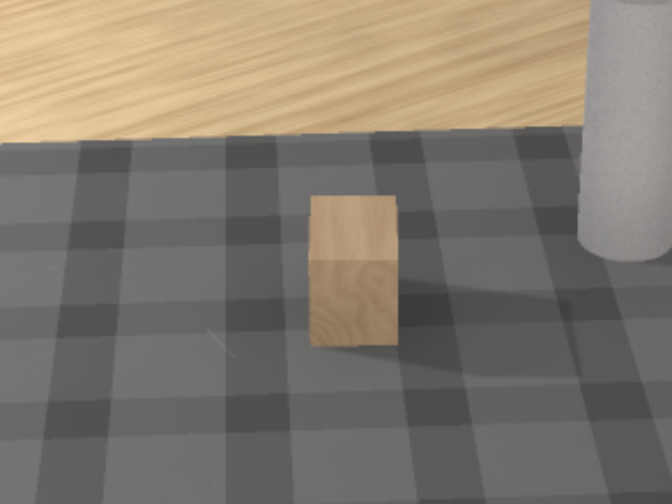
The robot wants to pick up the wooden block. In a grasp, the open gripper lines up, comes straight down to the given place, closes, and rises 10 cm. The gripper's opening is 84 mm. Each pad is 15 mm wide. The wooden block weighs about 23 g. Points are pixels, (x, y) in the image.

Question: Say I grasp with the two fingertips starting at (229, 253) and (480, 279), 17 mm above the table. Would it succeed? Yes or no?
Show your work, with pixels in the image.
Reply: Way in: clear.
The fingers overlap it by 16 mm from their tips.
Width at the pads: 31 mm
Once gripped, the pads press on it about 5° from head-on.
Weight: about 23 g
Center of mass: (353, 269), 1 mm horizontally from the middle of where it's gripped
The pads can hold that.
Answer: Yes
